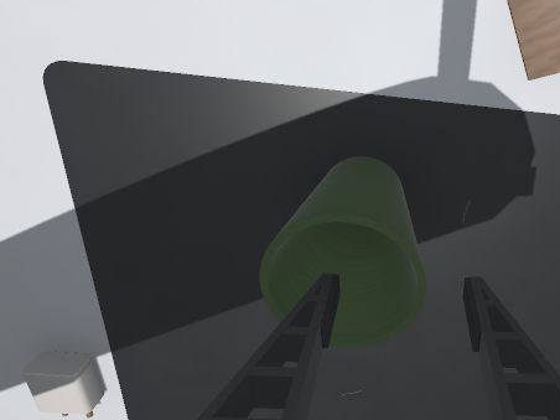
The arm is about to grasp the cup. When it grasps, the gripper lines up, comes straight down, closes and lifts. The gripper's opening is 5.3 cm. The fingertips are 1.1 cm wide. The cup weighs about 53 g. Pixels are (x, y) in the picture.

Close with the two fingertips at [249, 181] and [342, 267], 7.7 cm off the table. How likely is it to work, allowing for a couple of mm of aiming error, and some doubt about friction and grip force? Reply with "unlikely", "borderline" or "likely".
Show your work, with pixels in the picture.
Way in: clear.
The fingers overlap it by 0.7 cm from their tips.
Width at the pads: 0.4 cm
Once gripped, the pads press on it about 5° from head-on.
Weight: about 53 g
Center of mass: [355, 229], 3.2 cm horizontally from the middle of where it's gripped
The pads can hold that.
Answer: likely
